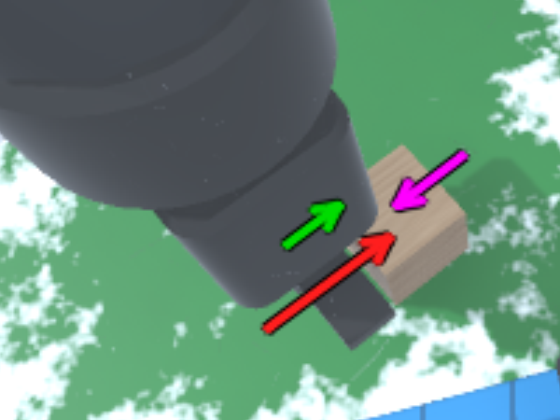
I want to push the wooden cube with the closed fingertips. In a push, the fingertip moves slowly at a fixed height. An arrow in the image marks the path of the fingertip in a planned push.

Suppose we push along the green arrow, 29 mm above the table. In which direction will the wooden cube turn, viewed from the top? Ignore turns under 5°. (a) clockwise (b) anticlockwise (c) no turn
a
